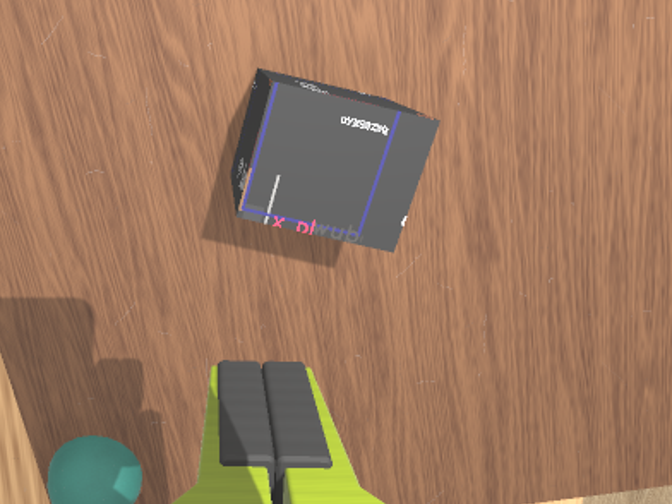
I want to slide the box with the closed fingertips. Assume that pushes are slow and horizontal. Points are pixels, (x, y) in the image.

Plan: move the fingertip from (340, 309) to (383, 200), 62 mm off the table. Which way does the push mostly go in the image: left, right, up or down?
up

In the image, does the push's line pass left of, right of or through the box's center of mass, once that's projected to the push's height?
Right of it

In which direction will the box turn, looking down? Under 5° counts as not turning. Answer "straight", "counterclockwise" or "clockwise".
counterclockwise
